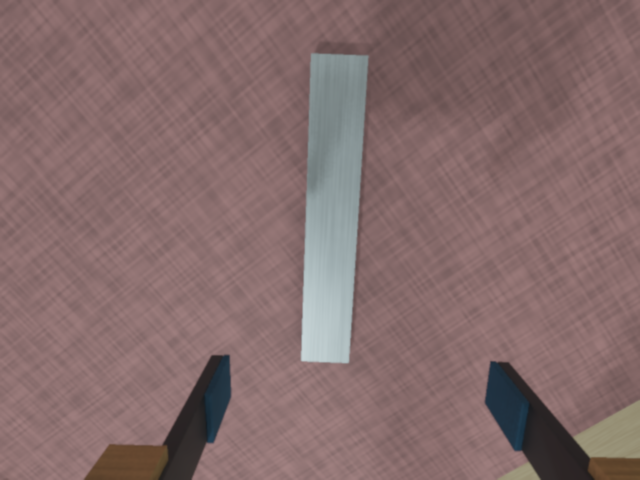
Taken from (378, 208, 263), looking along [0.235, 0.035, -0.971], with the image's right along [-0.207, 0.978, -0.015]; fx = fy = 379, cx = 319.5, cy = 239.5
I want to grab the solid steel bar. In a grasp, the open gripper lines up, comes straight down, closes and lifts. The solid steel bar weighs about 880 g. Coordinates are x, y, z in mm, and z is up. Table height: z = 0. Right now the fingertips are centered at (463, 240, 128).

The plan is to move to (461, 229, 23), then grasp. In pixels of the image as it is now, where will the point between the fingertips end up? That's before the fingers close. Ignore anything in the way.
(330, 279)

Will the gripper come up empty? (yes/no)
yes

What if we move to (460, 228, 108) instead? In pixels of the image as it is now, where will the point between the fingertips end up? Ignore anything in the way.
(331, 340)

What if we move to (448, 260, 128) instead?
(417, 354)
